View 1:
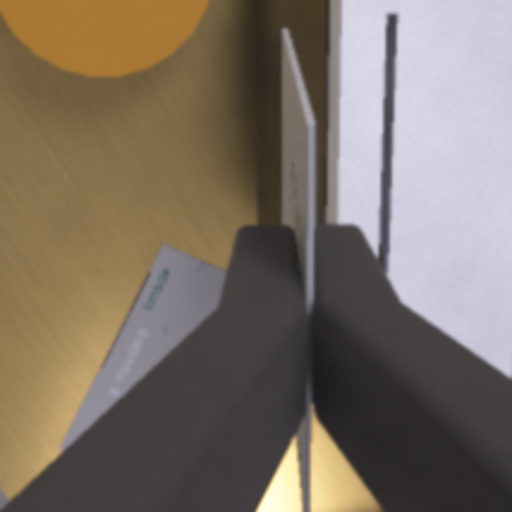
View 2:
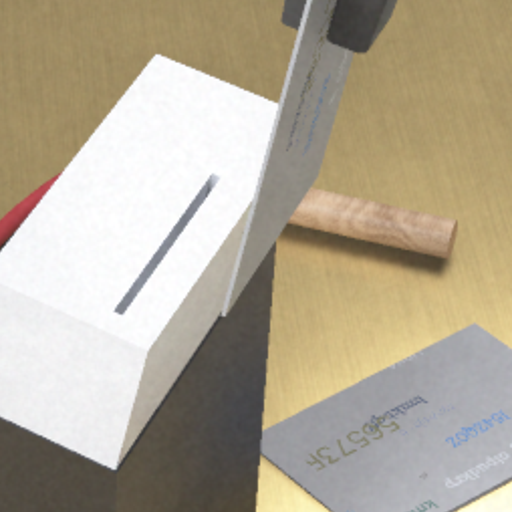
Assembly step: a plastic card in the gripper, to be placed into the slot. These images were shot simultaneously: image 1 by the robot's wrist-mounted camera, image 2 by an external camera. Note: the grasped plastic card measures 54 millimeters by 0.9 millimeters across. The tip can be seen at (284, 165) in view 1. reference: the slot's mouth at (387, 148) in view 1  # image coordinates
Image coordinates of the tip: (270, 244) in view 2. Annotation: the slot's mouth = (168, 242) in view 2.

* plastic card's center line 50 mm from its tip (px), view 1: (295, 246)
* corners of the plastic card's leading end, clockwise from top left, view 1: (282, 35), (287, 35), (286, 286), (282, 286)
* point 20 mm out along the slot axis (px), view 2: (187, 174)
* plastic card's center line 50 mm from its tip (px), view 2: (322, 63)
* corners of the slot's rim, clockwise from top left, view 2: (212, 172), (221, 177), (122, 315), (112, 311)
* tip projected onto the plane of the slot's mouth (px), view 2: (260, 279)
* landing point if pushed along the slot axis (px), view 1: (283, 152)
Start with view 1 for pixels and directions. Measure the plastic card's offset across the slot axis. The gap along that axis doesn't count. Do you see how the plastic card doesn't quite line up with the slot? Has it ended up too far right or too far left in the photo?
It's ended up too far left.
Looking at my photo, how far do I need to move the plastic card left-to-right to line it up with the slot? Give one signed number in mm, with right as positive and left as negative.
+21.5 mm
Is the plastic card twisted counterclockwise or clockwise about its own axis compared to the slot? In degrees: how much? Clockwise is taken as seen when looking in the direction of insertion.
0°
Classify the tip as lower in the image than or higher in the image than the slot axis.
lower
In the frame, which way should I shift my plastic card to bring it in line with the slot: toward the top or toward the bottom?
top
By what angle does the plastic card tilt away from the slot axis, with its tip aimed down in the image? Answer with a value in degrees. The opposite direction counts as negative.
+1
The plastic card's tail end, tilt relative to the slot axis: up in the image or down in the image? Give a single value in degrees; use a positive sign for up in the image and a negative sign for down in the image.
+1
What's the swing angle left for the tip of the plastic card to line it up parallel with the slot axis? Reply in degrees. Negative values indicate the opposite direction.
-1
